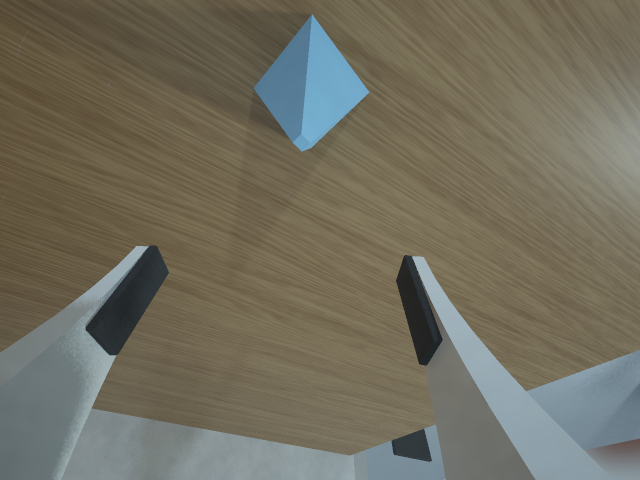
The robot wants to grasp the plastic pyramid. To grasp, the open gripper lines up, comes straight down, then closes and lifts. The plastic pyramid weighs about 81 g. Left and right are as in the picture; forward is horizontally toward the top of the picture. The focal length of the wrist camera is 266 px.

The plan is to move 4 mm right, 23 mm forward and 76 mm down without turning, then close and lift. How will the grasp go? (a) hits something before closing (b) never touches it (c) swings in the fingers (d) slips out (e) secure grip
e
